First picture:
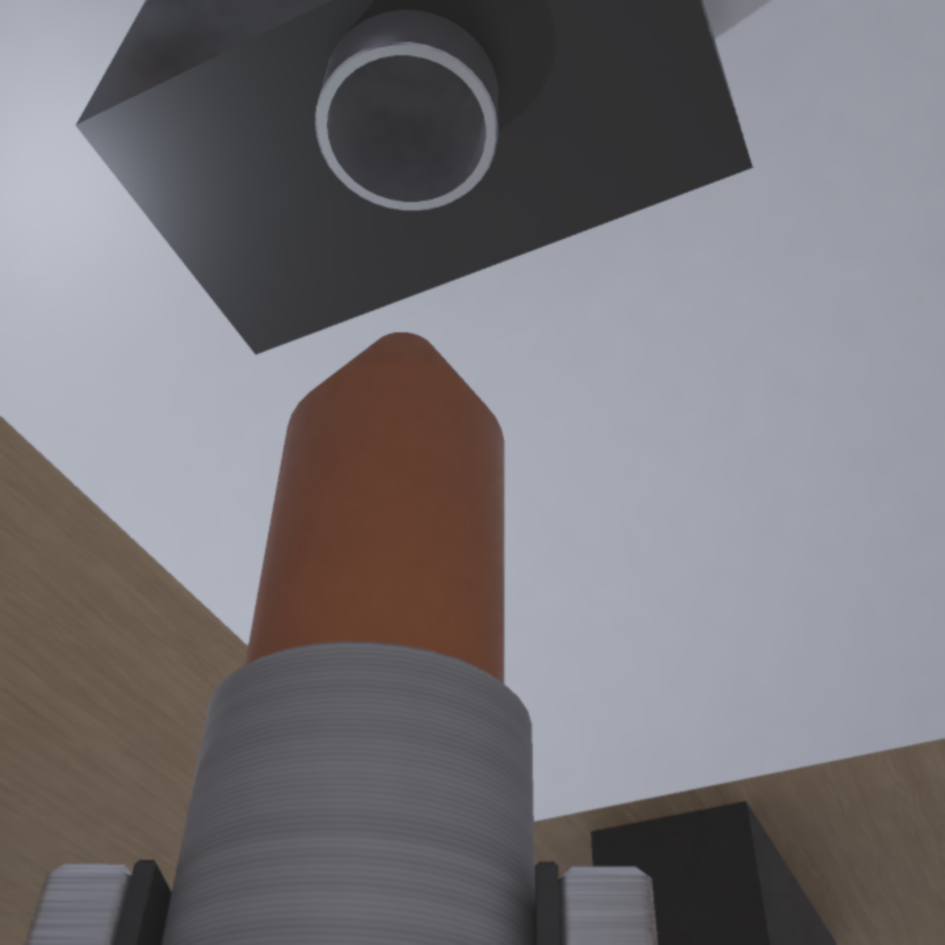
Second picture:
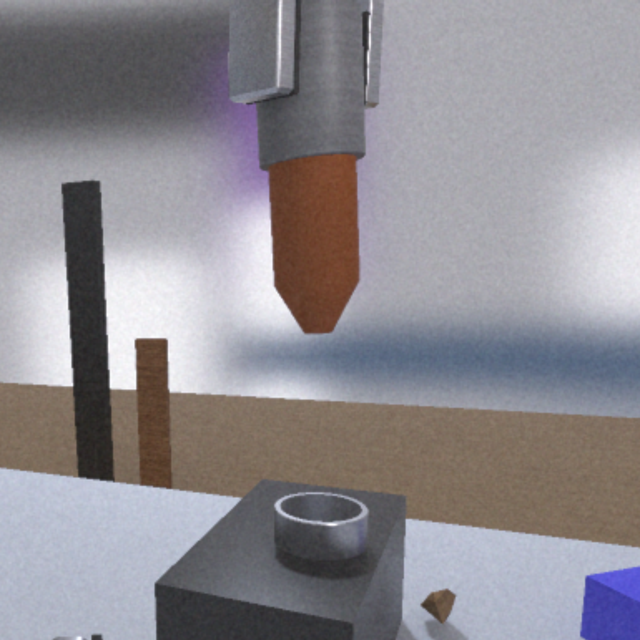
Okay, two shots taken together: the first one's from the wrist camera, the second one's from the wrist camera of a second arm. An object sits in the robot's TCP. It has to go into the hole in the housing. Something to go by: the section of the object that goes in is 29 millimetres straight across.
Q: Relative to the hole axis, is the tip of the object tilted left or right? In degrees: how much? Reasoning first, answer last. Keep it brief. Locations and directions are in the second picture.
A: Tip at (318, 332)
50 mm back along its center line: (312, 187)
If it were straight, that would be at (320, 186)
The difference has a component of 7.6 px left
At about 3.06 px/mm, that's 7.6 / 3.06 = 2.5 mm
Its back end leans asin(2.5 / 50) = 3° that way, so its tip points right
Answer: 3° right
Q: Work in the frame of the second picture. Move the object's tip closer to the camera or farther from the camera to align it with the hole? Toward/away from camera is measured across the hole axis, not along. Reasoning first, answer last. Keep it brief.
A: The second picture: tip at (318, 332), hole at (320, 507)
The first picture: tip at (403, 356), hole at (406, 132)
Let g be the gap along the axis, d the offset away from the second picture's camera, and s the offset to the right in the second picture
s ≈ -1.6 mm
In the second picture it looks 60.9 mm out along the axis: 0.94 g + 0.35 d = 60.9
In the first picture it looks 3.8 mm across the axis (right is positive): -0.67 d - 0.74 s = 3.8
Solving: g = 66.2 mm, d = -3.9 mm
Answer: Farther
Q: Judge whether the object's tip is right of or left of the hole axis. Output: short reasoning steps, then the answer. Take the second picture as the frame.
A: Tip at (318, 332), hole at (320, 507)
Gap along the axis ≈ 66.4 mm
Pushed straight in, it lands at (315, 510)
Its miss has a component of 4.5 px left
Scale that way ≈ 2.79 px/mm
Offset = 4.5 / 2.79 = 1.6 mm
Answer: Left
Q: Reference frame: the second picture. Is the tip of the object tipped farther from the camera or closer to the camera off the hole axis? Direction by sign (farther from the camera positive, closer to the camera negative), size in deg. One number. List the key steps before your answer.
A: If it were straight, the object would be seen about 83° from end-on
It's seen about 85° from end-on
Its back end leans 85 - 83 = 2° farther from the camera, so its tip points closer to the camera
Answer: -2
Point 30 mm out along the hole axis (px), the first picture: (394, 221)
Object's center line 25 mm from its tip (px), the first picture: (392, 490)
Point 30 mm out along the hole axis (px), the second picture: (321, 430)
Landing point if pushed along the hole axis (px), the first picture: (428, 127)
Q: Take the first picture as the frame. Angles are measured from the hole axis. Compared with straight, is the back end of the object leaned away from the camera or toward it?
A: Away from the camera
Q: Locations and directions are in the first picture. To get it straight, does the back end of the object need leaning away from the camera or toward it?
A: Toward the camera
